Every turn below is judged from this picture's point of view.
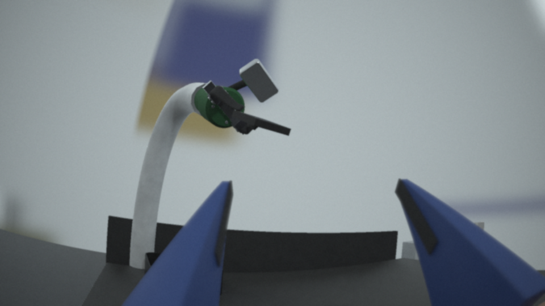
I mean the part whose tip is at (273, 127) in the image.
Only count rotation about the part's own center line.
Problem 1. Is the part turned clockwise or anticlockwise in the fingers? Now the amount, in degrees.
anticlockwise, 32°
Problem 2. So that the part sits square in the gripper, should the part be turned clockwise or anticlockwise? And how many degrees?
clockwise, 32°
